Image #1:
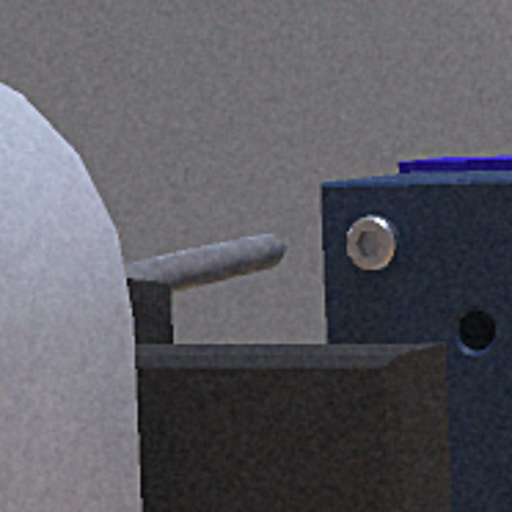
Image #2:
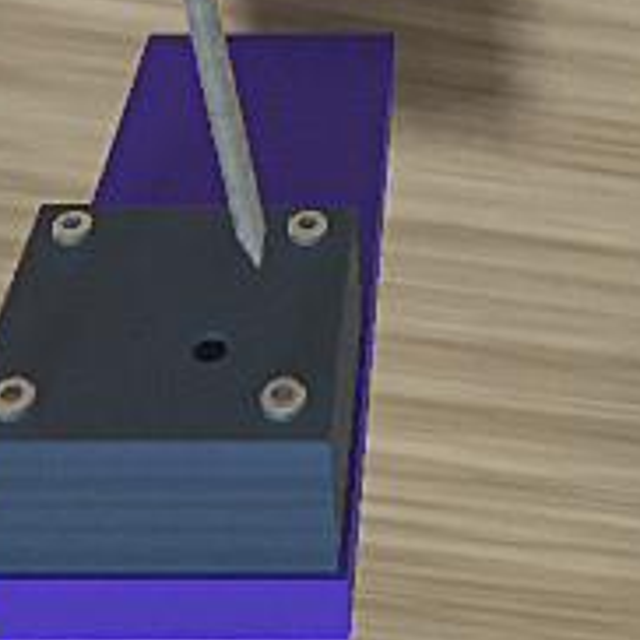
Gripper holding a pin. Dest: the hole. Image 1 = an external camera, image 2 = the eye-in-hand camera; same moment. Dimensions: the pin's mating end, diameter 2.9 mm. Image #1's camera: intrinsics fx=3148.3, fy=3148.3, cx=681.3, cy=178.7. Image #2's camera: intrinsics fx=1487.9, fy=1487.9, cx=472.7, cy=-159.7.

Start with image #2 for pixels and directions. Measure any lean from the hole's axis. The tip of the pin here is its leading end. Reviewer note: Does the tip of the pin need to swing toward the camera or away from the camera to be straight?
The tip needs to swing 2.2° away from the camera.
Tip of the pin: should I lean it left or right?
Left.
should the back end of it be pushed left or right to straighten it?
right
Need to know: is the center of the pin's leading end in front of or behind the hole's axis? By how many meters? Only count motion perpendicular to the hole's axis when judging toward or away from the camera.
In front, 0.011 m
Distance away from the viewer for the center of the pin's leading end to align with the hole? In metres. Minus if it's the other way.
0.011
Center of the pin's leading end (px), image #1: (285, 246)
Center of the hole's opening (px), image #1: (474, 330)
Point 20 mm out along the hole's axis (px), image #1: (380, 353)
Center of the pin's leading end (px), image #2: (258, 264)
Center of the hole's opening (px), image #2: (209, 347)
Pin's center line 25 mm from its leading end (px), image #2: (213, 59)
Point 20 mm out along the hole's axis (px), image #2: (194, 209)
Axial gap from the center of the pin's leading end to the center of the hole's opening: 0.021 m
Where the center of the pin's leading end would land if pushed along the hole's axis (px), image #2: (270, 411)
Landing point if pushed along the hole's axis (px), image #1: (388, 231)
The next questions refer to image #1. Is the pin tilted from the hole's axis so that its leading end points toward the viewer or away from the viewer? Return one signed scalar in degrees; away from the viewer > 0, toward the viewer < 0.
5.9
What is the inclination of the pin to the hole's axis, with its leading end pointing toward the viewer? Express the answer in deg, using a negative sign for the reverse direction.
-5.9
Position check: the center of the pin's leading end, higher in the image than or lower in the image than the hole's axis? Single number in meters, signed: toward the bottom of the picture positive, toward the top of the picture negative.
-0.010
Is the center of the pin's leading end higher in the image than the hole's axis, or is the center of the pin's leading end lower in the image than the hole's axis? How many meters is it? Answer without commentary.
Higher, 0.010 m
